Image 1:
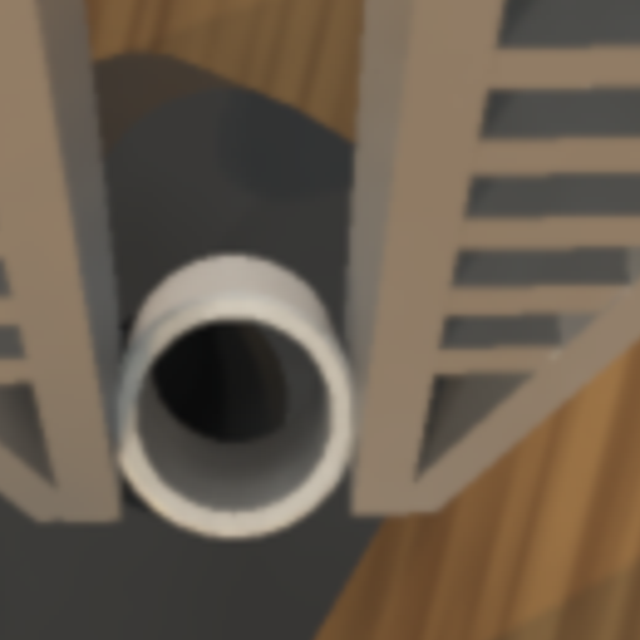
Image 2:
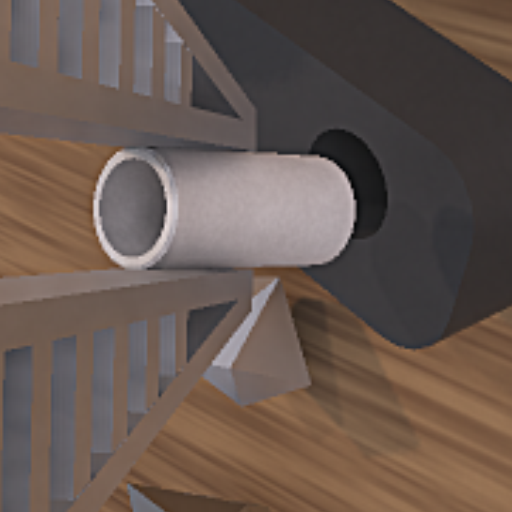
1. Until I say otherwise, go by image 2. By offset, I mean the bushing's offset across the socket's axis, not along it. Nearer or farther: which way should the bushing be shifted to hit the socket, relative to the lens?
Farther
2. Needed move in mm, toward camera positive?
-5.8 mm
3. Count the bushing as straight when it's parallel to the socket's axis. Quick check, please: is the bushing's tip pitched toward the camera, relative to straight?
No
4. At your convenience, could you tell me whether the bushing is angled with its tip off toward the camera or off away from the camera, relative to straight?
Away
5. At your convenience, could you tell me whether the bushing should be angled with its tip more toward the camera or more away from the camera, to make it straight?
Toward
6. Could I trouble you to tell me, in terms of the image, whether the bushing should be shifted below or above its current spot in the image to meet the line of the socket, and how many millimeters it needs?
Above, 1.8 mm
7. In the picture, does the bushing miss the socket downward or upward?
It misses downward in the picture.
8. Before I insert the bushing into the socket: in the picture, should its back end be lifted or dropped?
Dropped
